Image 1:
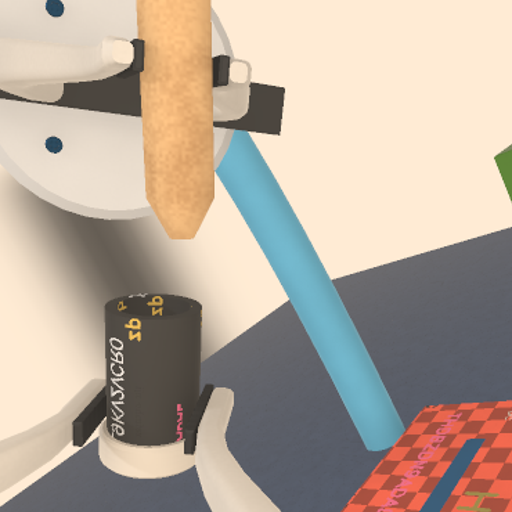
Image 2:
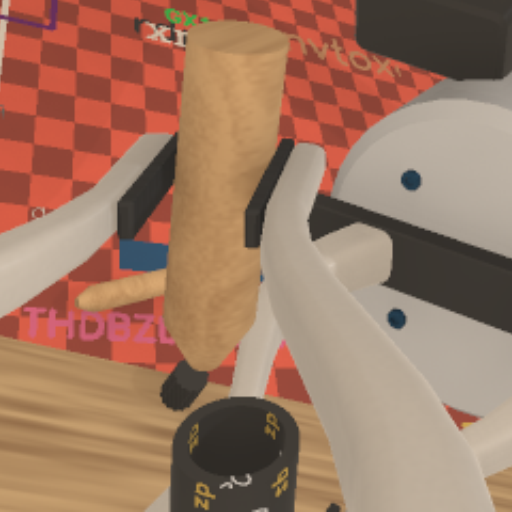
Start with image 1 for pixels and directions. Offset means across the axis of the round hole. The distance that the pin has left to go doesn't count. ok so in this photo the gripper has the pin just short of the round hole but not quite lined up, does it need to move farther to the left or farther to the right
farther to the left
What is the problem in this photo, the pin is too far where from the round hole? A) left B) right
B
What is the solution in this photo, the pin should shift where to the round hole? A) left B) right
A
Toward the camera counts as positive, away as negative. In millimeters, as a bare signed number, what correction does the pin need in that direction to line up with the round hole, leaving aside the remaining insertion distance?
1.4
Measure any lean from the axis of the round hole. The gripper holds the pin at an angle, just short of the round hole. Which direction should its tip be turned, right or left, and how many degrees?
Left, 3 degrees
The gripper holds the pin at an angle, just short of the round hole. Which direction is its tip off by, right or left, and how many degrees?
Right, 3 degrees
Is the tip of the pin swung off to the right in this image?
Yes.
